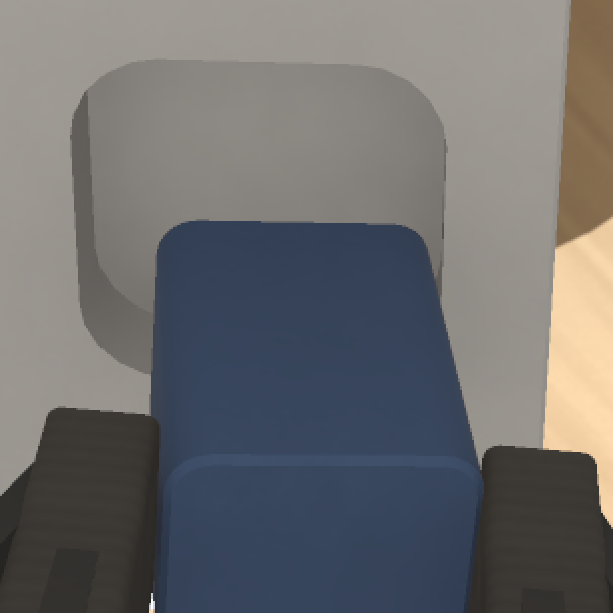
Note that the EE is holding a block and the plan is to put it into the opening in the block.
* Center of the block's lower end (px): [286, 334]
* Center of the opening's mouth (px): [259, 227]
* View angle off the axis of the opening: 31°
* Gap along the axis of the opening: 4.8 mm
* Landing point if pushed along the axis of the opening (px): [291, 292]
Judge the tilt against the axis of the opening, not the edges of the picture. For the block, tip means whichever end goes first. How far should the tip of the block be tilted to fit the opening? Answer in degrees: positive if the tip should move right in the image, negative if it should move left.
+8°
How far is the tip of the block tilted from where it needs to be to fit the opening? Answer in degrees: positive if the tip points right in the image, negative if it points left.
-8°
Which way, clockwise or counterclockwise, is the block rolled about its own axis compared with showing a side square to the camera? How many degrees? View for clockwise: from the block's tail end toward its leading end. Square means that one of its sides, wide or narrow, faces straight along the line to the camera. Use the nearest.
Clockwise, 10°
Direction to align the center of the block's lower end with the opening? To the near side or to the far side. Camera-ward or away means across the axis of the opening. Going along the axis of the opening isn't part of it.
Near side
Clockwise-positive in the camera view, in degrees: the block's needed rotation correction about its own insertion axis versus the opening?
-4°
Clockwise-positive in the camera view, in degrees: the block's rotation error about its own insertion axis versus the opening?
4°
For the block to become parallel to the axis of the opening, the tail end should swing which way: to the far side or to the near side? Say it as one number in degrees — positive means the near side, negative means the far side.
-1
